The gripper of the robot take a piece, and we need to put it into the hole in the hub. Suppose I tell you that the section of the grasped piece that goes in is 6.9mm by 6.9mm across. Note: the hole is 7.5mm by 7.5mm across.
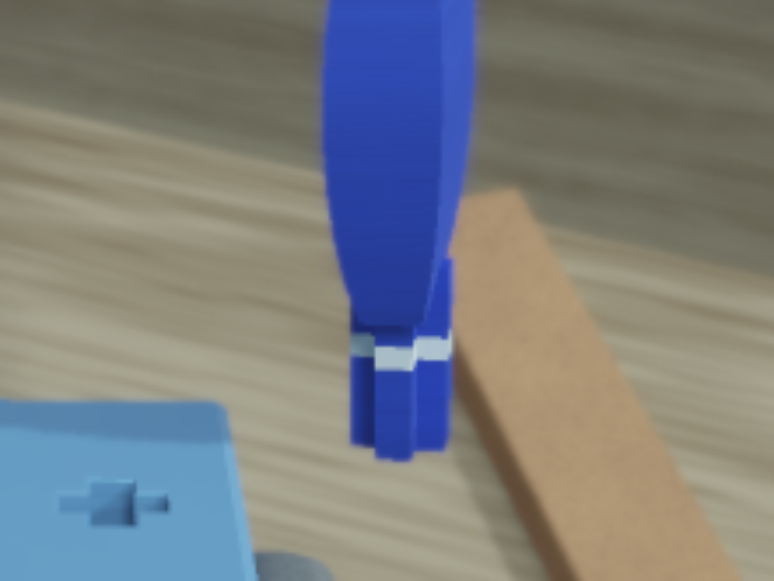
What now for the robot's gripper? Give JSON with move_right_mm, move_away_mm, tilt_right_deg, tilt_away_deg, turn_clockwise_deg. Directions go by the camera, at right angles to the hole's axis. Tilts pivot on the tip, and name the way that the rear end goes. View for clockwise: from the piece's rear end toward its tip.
{"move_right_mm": -20.2, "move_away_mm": -12.1, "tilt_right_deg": 4, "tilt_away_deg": 2, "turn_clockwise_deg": -17}
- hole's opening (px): (111, 501)
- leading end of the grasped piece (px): (400, 442)
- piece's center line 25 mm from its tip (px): (402, 108)
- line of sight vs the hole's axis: 65.4 deg

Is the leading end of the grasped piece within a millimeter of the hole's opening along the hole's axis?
yes
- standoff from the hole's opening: 0.4 mm
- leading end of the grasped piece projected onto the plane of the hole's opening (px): (399, 447)
